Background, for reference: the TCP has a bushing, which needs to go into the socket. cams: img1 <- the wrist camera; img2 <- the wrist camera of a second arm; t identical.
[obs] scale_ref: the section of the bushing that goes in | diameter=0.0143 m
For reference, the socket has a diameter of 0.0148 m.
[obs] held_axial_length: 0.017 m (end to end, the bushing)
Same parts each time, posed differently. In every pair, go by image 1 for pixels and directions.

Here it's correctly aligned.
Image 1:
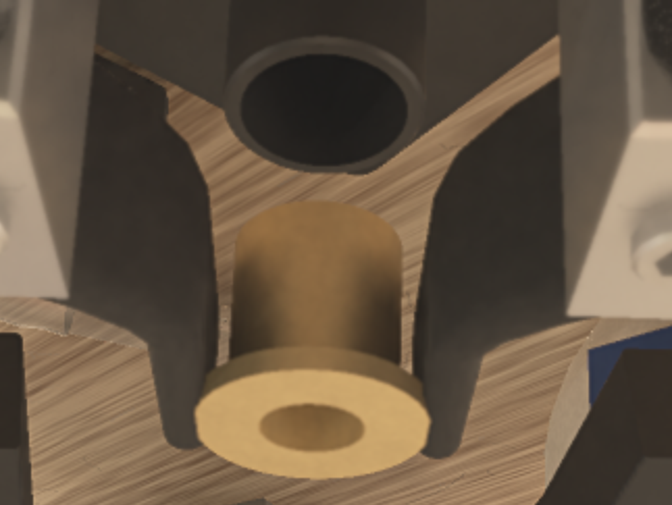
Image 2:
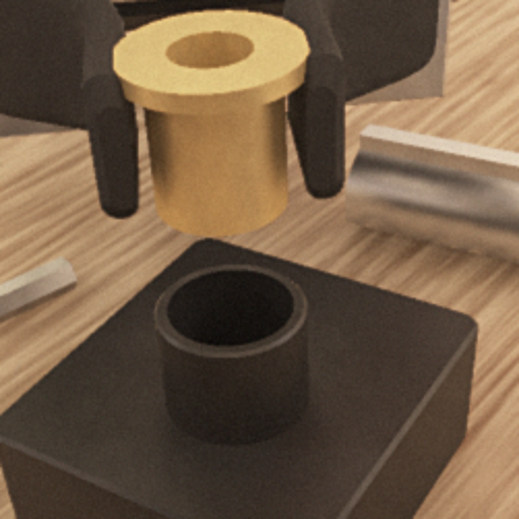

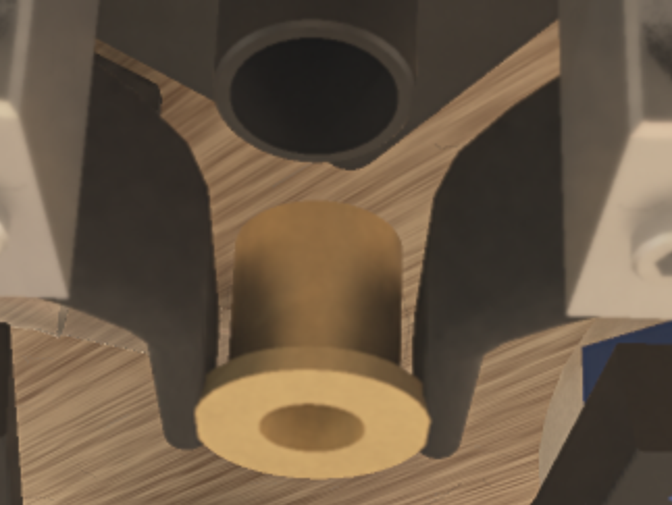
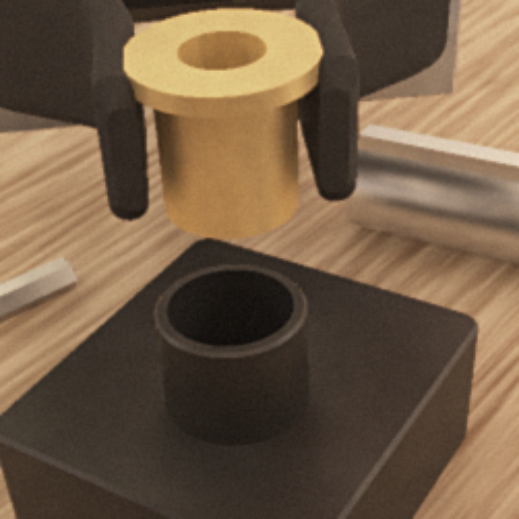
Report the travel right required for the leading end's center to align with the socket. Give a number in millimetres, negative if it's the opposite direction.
-1.0
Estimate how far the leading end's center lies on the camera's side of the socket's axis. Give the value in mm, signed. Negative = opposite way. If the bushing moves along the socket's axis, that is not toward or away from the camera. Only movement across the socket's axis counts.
-1.3
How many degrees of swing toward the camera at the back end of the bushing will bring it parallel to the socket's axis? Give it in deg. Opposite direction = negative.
1
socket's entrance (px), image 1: (313, 99)

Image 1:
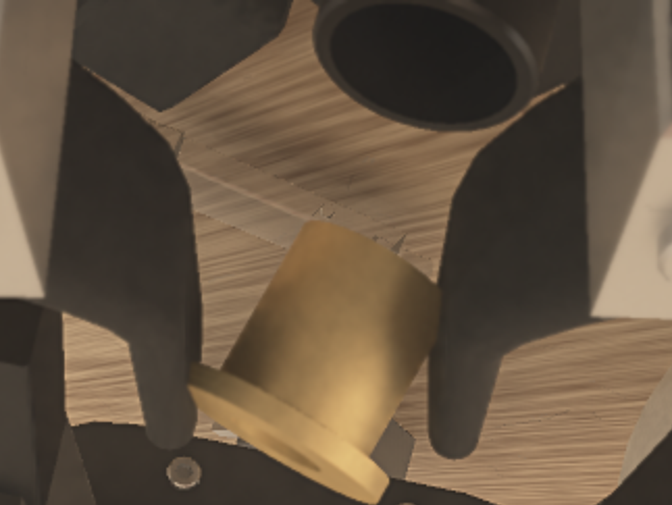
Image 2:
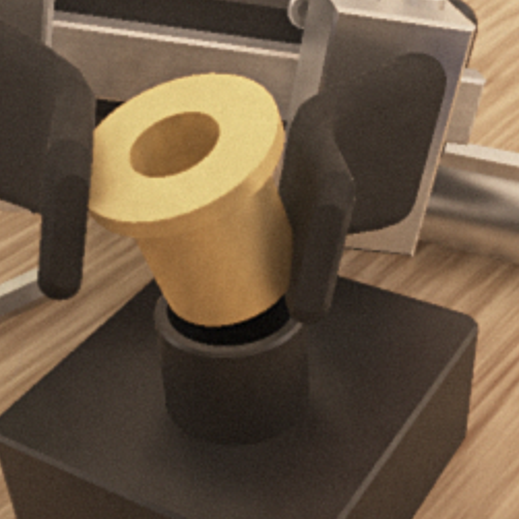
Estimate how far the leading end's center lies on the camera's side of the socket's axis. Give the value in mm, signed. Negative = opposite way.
-10.4
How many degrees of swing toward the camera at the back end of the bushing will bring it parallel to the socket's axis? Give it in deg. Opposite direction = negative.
10
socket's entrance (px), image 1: (422, 67)

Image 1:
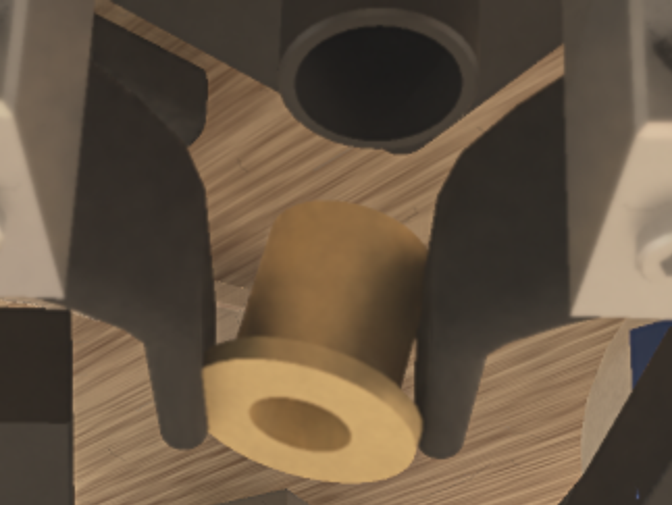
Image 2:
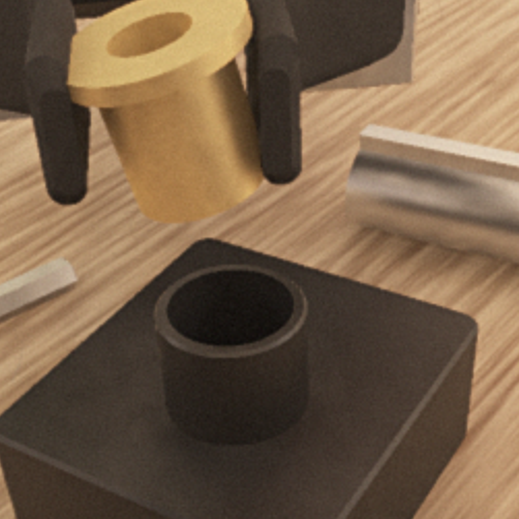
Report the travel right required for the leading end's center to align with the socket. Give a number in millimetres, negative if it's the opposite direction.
2.0
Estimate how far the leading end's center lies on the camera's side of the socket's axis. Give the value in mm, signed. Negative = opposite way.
-0.6
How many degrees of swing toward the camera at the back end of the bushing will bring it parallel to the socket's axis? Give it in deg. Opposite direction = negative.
-1
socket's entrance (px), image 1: (378, 86)

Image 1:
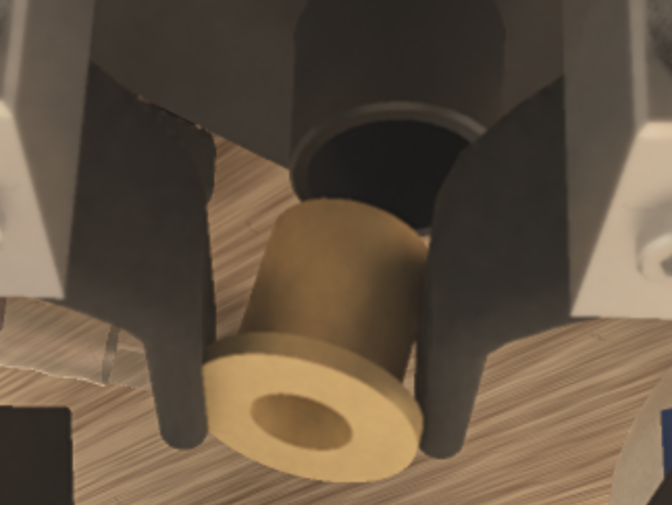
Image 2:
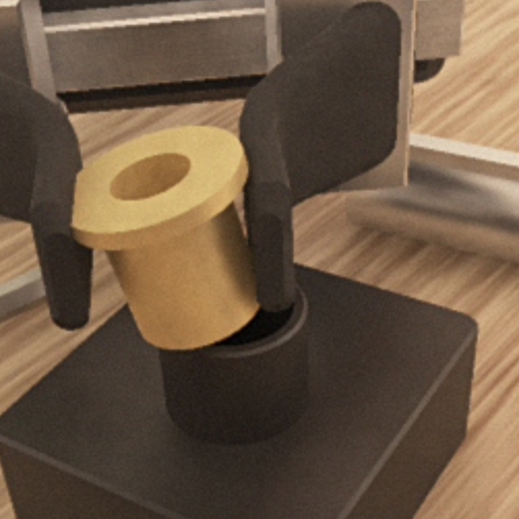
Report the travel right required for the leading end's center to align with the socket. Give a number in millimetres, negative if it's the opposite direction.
3.6
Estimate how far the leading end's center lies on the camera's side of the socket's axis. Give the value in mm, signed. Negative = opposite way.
-4.9
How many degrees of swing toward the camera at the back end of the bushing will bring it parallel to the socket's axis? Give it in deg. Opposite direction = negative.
-2
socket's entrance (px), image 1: (396, 179)
